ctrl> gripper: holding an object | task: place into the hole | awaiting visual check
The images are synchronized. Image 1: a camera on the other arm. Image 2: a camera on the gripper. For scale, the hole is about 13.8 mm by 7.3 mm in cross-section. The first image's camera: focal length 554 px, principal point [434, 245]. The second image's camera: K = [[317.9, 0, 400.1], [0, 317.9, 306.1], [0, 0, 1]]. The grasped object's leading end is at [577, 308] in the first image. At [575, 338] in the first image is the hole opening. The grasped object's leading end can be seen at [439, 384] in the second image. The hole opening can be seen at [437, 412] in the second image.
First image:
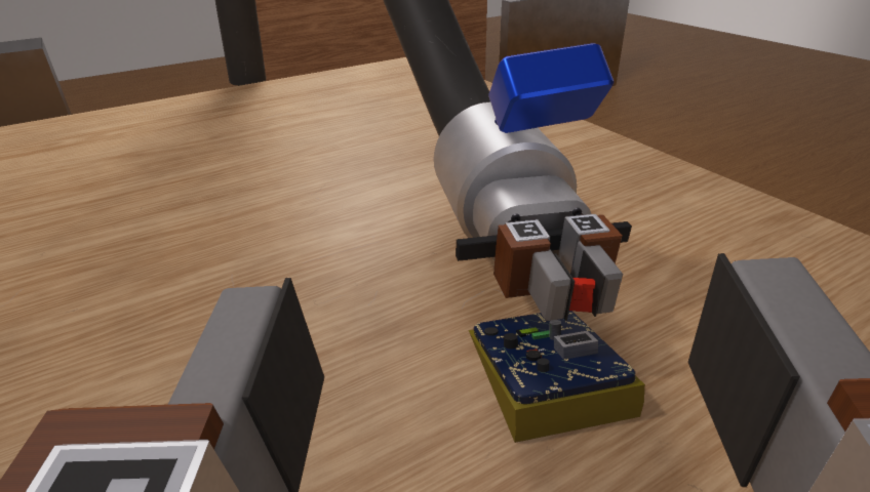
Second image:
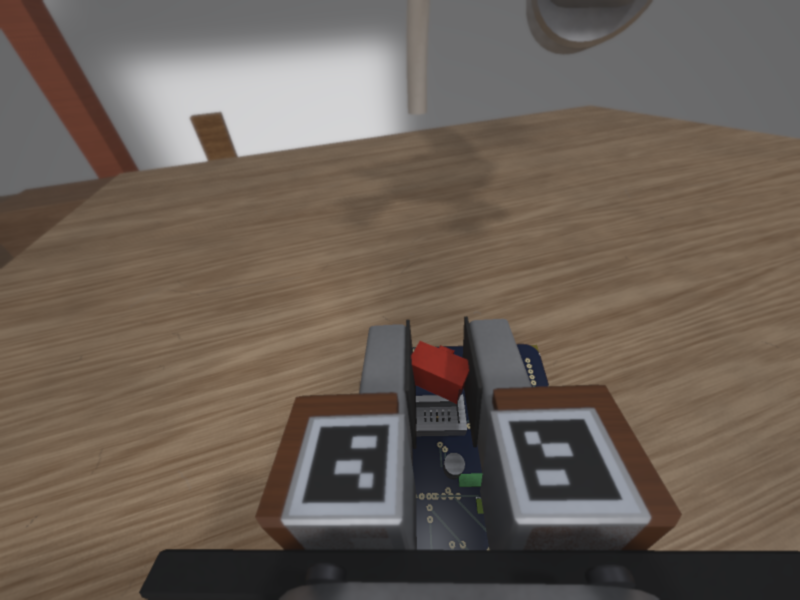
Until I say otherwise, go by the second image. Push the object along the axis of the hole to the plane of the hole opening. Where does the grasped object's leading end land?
[438, 405]
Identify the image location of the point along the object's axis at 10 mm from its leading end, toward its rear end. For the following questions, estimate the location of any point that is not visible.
[439, 369]
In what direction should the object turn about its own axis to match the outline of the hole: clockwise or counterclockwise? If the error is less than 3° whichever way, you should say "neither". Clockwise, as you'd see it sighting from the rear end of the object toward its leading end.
counterclockwise
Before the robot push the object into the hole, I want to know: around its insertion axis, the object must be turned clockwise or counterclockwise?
Counterclockwise
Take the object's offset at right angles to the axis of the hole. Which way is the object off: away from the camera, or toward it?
away
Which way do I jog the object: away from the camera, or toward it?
toward
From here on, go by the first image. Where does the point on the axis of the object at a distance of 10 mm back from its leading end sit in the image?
[578, 289]
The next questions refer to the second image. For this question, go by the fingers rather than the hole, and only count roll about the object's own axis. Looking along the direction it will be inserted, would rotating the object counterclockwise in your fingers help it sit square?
Yes
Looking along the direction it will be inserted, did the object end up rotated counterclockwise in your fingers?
No
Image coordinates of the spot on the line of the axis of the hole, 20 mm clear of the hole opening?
[439, 389]
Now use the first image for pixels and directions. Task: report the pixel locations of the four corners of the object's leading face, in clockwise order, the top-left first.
[564, 304], [591, 307], [591, 312], [563, 310]
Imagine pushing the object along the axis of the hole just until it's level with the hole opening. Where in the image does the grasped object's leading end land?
[577, 341]
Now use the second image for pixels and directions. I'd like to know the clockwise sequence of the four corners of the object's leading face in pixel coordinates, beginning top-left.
[424, 366], [465, 384], [456, 404], [414, 385]
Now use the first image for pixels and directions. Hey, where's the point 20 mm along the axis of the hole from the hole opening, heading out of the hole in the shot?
[576, 301]
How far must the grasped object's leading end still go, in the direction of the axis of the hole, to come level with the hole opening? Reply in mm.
17.3 mm
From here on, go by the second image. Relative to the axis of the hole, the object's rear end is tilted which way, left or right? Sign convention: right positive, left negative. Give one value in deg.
-2
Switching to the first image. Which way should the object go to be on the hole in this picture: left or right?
left
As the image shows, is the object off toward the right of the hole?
Yes
